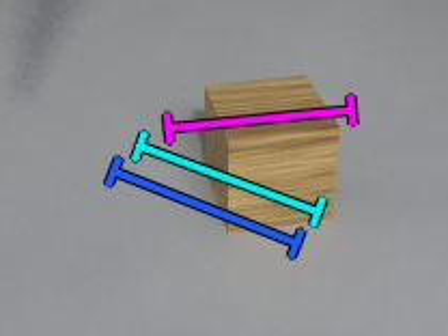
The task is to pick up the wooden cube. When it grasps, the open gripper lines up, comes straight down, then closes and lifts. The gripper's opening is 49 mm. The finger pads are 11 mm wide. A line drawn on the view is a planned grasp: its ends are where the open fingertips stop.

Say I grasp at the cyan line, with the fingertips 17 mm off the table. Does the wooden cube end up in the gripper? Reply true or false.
false
